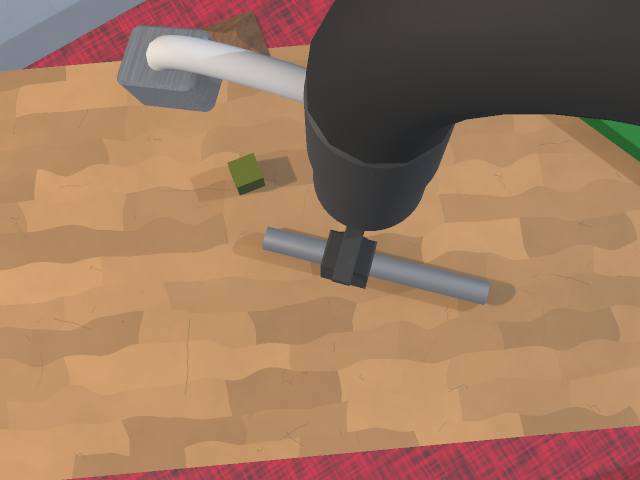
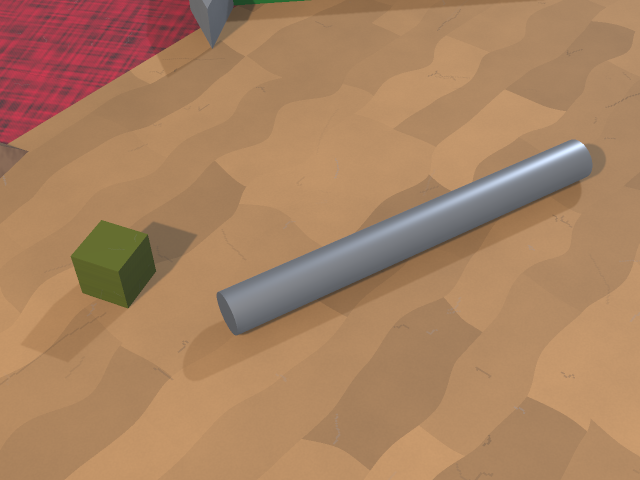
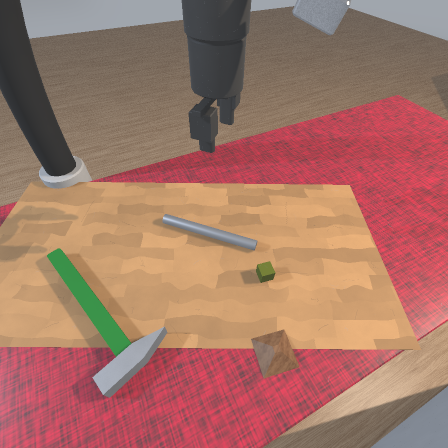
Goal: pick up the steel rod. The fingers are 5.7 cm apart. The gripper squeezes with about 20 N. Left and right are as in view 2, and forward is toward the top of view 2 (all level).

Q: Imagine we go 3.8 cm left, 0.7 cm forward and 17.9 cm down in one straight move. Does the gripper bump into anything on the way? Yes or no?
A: No
